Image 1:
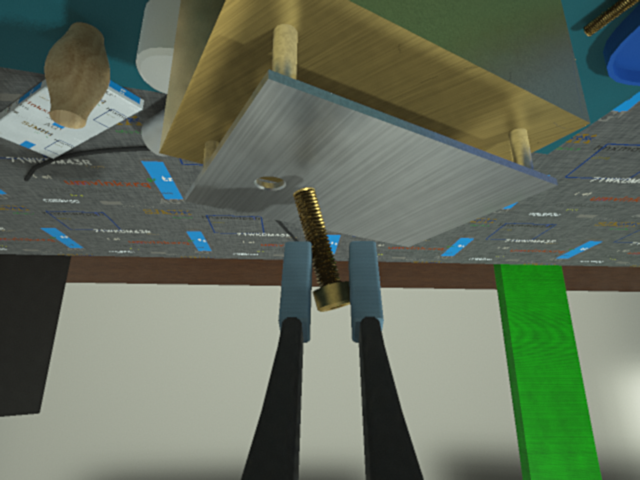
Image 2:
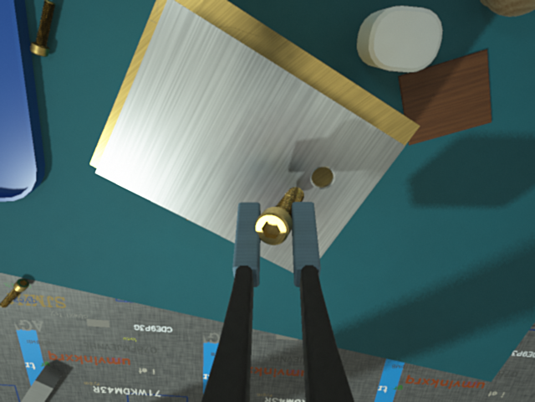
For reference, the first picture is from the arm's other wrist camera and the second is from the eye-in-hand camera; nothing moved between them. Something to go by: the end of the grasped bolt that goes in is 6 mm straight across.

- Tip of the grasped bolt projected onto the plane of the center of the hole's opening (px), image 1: [304, 175]
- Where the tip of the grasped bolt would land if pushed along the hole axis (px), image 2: [295, 189]
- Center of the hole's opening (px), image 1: [270, 183]
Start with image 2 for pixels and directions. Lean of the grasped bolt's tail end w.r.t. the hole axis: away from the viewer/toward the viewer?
Toward
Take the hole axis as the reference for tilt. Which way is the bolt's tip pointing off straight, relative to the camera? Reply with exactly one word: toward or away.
away
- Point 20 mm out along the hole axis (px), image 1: [267, 254]
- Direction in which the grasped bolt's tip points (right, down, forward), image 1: [-0.27, -0.93, 0.25]
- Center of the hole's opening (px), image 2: [322, 177]
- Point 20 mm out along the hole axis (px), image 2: [330, 201]
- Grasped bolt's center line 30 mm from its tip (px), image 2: [271, 229]
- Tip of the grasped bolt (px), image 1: [303, 192]
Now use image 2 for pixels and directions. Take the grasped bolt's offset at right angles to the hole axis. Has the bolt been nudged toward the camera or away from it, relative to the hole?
Away from it
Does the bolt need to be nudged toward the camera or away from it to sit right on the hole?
Toward it
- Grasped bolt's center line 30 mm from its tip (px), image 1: [336, 305]
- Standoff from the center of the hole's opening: 5 mm
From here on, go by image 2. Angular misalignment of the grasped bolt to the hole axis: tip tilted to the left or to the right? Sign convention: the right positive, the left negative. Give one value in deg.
14
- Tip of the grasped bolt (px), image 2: [295, 195]
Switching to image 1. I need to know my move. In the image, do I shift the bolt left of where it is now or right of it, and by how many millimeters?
Left of it, 9 mm
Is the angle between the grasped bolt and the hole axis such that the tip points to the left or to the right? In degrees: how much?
Left, 16 degrees
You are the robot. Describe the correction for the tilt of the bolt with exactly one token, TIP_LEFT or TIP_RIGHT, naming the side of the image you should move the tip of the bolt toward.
TIP_RIGHT
